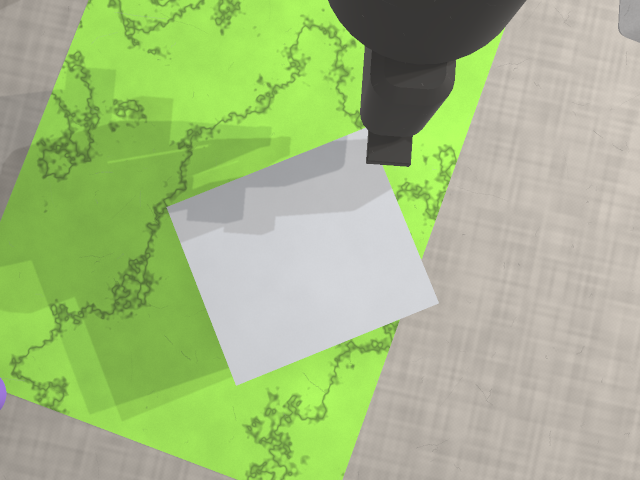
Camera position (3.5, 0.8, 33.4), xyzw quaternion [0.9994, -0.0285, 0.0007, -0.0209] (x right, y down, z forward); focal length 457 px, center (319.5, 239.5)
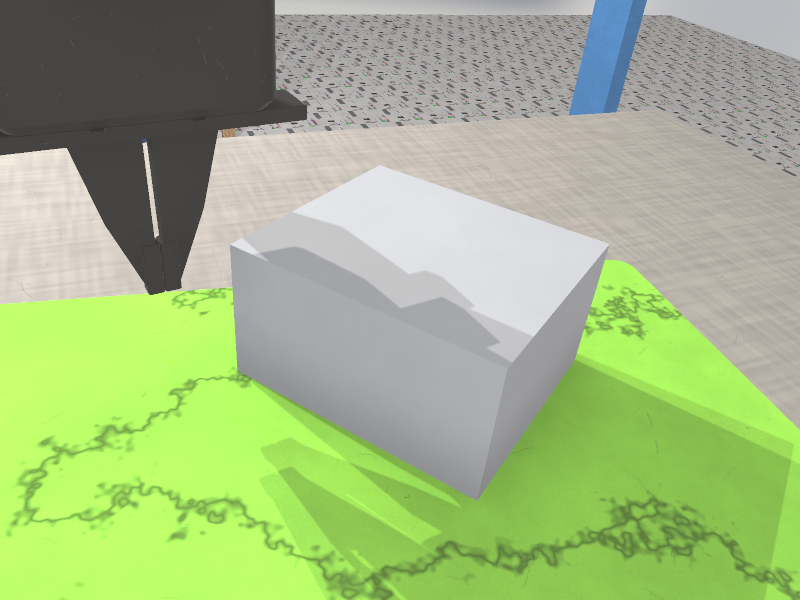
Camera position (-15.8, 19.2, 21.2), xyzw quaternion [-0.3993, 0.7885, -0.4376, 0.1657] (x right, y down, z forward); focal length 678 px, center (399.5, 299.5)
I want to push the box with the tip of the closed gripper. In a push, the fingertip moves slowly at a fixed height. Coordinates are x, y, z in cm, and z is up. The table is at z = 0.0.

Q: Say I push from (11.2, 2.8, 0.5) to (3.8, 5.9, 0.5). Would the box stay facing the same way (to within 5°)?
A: No.
